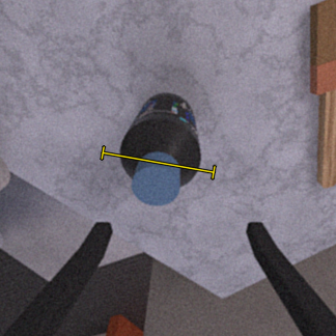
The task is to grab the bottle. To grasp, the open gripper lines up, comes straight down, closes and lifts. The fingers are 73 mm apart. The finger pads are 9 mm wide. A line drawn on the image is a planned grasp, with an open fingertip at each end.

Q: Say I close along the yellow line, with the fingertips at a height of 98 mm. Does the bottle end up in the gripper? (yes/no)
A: yes
